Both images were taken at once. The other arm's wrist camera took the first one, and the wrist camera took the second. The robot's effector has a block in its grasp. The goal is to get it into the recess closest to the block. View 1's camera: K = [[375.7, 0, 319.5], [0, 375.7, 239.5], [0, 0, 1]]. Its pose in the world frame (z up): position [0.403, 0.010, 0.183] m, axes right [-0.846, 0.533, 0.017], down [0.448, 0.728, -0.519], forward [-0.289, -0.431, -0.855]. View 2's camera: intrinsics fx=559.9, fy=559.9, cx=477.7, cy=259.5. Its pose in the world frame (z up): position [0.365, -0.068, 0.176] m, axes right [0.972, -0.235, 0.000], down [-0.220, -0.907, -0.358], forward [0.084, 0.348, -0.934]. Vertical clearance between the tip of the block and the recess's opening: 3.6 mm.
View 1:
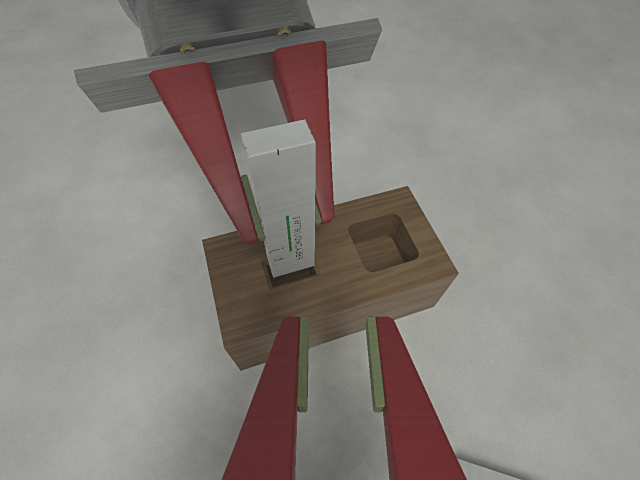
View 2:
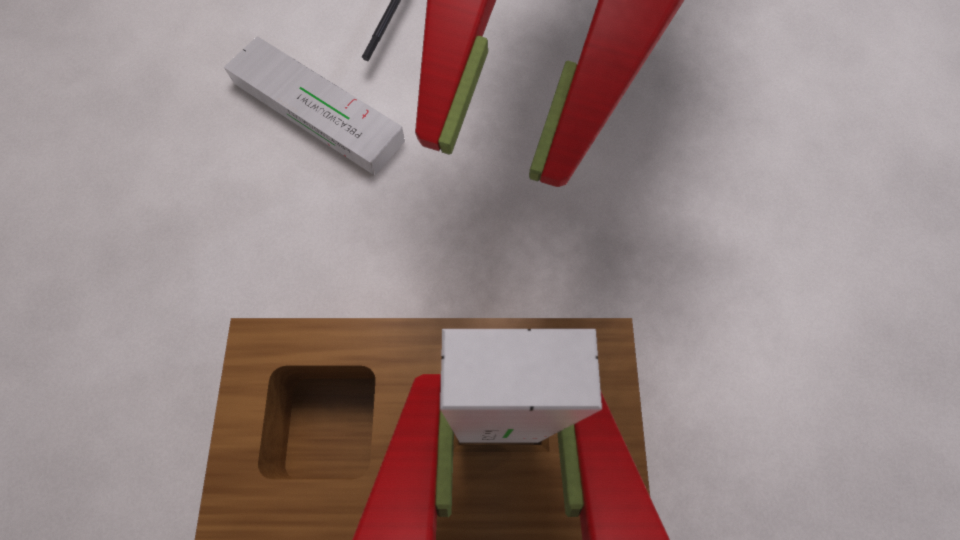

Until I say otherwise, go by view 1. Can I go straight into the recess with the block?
Yes. It's lined up and straight, so push it straight in.
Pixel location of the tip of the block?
[291, 262]
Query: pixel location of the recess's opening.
[290, 267]
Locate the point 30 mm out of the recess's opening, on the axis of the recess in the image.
[286, 230]
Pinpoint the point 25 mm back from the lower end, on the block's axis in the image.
[287, 230]
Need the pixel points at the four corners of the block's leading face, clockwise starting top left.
[267, 259], [308, 248], [314, 266], [273, 278]
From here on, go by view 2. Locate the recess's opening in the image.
[499, 420]
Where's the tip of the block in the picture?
[498, 421]
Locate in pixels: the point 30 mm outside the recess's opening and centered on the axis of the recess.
[505, 405]
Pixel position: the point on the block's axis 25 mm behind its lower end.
[503, 410]
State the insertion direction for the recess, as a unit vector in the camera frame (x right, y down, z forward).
[0.00, 0.36, 0.93]
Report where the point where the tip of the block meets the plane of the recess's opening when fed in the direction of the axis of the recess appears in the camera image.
[498, 422]
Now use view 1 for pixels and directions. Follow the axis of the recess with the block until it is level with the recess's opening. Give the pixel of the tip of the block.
[291, 266]
